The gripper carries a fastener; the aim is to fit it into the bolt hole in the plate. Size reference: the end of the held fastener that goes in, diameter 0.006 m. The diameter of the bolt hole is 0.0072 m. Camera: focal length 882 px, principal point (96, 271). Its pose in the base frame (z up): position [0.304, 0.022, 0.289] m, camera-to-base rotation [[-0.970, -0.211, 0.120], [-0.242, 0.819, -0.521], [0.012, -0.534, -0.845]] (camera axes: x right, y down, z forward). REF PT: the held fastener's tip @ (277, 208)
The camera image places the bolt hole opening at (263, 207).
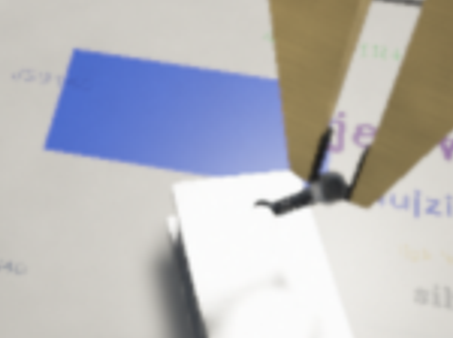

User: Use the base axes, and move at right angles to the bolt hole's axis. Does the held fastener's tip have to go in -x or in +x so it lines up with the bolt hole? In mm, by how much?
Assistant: 3.8 mm +x

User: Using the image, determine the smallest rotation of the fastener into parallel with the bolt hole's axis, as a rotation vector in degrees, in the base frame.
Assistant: [18, 24, 0]

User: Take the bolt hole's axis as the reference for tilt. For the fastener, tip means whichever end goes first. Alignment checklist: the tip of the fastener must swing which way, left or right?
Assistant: right

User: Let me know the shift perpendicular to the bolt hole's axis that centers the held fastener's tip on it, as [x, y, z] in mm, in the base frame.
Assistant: [3.8, -1.8, 0.0]

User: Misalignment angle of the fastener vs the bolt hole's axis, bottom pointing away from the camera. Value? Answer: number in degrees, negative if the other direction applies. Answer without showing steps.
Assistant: +16

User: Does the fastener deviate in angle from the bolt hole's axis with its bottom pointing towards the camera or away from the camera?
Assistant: away

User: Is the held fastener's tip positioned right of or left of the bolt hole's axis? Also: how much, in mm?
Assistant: 3.9 mm right

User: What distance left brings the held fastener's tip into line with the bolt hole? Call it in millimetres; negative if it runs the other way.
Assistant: +3.9

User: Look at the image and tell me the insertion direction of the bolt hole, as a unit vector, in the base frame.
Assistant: [0.00, 0.00, -1.00]

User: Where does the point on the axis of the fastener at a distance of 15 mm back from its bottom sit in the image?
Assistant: (304, 198)

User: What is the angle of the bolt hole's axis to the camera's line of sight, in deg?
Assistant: 38

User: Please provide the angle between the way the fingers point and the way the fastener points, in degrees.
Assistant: 34

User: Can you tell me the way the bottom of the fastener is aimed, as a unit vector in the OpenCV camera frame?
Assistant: [-0.33, 0.14, 0.93]

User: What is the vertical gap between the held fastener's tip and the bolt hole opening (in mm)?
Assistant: 2.7

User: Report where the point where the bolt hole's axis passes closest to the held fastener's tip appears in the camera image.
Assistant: (265, 201)

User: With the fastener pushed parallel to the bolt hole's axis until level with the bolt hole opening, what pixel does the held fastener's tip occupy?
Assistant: (275, 214)

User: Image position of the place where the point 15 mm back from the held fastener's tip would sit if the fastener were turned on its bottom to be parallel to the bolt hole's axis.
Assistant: (286, 177)
